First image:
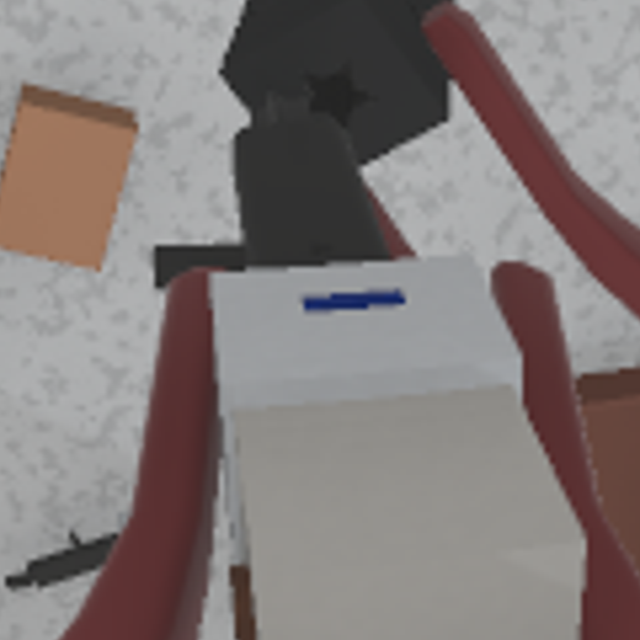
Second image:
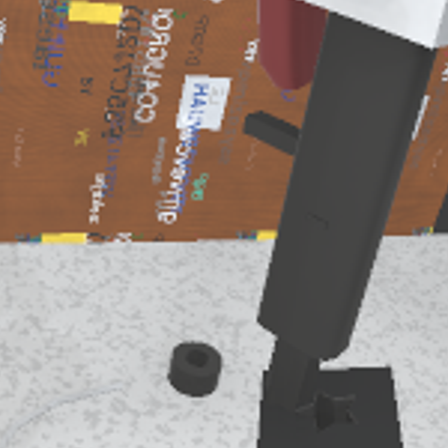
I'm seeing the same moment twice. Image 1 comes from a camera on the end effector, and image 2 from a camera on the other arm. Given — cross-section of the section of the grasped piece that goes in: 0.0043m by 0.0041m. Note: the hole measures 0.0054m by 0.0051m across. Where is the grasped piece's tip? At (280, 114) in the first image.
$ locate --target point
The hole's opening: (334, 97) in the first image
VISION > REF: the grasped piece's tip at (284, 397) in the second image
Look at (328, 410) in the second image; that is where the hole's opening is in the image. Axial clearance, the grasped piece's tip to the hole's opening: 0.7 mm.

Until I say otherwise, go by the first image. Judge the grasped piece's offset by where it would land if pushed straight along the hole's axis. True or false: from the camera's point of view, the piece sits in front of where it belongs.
False
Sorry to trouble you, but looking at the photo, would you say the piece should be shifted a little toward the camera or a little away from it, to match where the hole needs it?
toward
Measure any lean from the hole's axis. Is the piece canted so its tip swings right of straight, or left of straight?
Left
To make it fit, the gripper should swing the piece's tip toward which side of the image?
Right
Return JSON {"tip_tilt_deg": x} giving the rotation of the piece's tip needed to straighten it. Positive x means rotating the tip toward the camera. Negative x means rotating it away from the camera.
{"tip_tilt_deg": 10}
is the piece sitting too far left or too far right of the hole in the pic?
too far left
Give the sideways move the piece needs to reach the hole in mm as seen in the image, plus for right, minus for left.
+3.4 mm
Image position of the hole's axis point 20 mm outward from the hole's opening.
(301, 253)
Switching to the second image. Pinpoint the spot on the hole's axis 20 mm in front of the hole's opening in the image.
(322, 207)
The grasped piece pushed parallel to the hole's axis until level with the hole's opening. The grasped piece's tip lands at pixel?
(285, 403)
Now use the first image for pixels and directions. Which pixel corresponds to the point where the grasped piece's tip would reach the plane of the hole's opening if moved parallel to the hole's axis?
(281, 110)
